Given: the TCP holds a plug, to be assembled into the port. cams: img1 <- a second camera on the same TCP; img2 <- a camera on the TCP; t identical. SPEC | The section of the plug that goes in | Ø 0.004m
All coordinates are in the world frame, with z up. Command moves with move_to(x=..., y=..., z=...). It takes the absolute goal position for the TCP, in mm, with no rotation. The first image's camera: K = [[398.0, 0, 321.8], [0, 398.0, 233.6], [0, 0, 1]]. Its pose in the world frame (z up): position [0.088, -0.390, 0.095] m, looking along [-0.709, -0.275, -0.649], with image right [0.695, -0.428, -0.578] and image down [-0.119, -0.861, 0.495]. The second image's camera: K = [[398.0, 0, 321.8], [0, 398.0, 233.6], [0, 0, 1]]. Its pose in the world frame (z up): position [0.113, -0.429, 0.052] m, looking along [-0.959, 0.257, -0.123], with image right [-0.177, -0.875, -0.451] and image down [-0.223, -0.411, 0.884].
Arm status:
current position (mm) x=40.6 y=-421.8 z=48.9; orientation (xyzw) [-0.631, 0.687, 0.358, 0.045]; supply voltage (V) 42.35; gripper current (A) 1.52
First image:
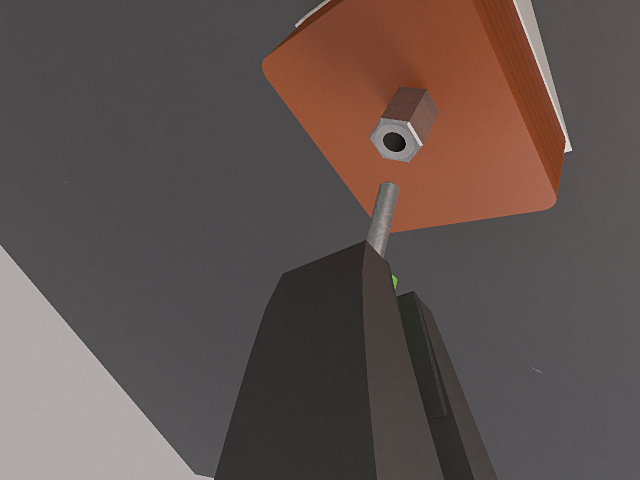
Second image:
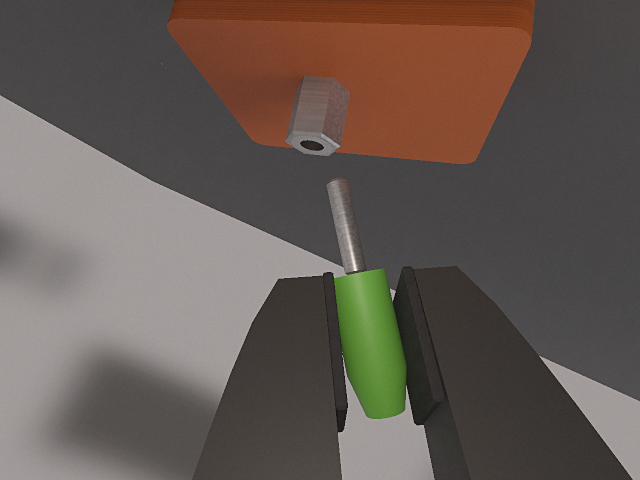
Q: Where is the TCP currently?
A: x=40.6 y=-421.8 z=48.9
